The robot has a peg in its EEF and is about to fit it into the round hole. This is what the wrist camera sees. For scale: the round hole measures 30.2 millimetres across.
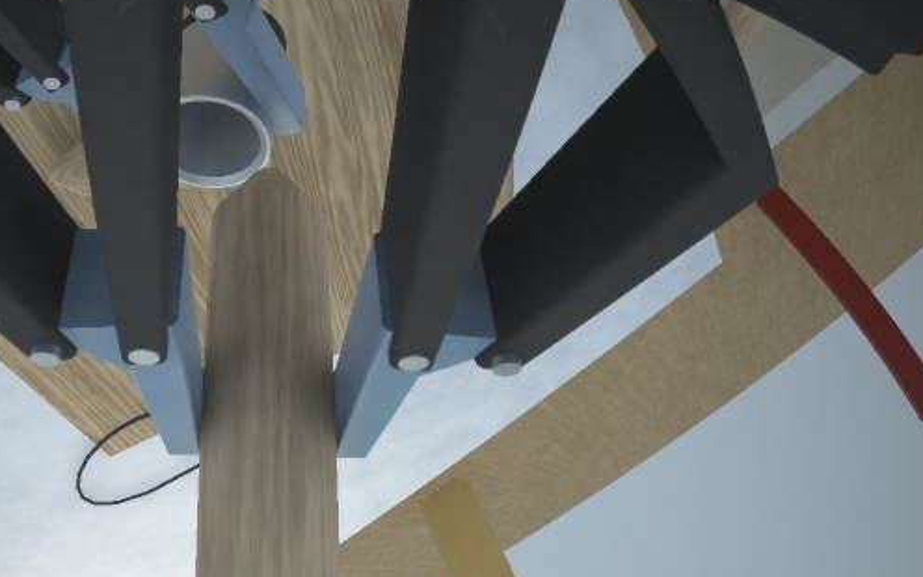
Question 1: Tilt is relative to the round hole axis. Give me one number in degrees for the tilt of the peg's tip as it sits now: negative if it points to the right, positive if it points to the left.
+5°
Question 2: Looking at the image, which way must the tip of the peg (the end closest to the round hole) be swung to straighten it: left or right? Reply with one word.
right
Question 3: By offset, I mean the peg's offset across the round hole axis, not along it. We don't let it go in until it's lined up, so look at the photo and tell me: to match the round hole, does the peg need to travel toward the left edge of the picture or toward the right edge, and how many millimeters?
Toward the left edge, 19 mm
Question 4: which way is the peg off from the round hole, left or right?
right
